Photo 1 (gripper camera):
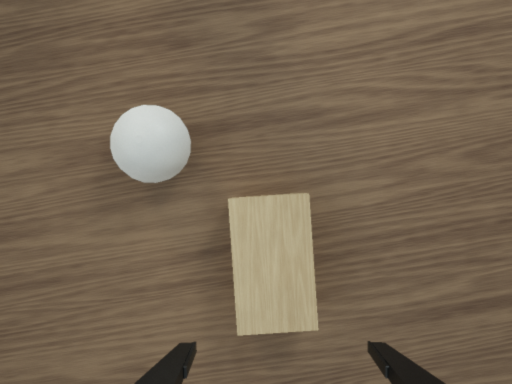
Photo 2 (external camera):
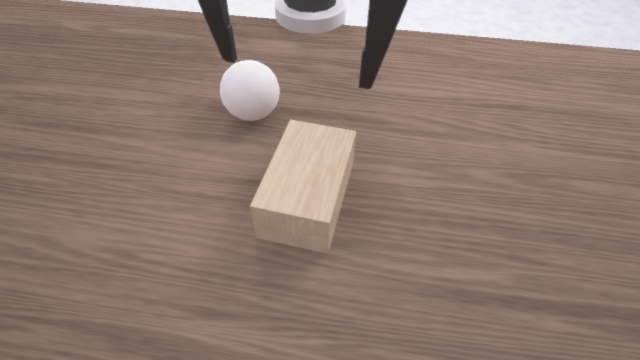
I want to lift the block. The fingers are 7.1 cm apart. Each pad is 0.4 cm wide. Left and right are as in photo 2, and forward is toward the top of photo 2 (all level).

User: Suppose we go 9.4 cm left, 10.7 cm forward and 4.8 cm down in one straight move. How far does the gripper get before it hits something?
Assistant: All the way
